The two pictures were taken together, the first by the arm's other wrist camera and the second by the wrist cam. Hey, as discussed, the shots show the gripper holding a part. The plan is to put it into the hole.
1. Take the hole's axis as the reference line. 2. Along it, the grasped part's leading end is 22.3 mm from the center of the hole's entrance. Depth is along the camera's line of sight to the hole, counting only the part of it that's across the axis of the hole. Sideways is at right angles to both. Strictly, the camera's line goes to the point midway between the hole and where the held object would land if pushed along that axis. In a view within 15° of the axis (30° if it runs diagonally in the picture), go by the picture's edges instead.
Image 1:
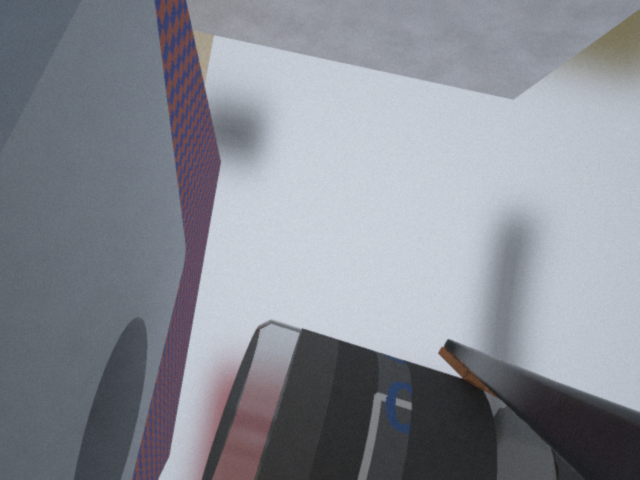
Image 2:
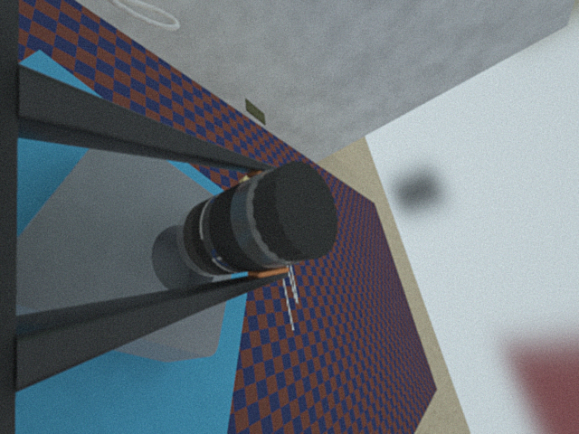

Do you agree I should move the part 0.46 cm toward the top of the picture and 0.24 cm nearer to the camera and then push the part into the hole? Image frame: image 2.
Not yet. That move goes the wrong way. Tilt the part's tail end 5° toward the top of the picture and 10° further from the camera, pivoting on its leading end. Move the part 0.46 cm toward the bottom of the picture and 0.24 cm nearer to the camera. Then slide it straight in.
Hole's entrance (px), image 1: (116, 426)
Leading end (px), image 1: (231, 411)
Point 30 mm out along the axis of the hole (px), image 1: (263, 441)
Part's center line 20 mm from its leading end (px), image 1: (321, 440)
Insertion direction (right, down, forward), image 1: [-0.98, -0.16, -0.13]
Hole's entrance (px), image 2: (186, 259)
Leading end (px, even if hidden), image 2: (210, 239)
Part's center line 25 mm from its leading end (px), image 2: (237, 231)
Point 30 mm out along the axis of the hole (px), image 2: (219, 244)
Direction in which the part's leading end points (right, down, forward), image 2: [-0.72, 0.22, 0.66]
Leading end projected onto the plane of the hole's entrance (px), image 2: (186, 250)
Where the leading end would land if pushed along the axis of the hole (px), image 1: (121, 400)

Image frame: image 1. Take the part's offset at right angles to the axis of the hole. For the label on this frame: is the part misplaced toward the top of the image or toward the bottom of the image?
Top
